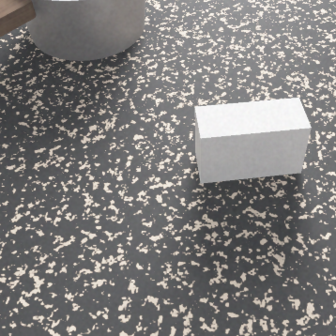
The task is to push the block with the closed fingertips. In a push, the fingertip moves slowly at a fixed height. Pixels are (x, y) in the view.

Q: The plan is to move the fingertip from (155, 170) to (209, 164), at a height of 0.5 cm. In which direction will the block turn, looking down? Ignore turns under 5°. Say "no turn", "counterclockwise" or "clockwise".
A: no turn
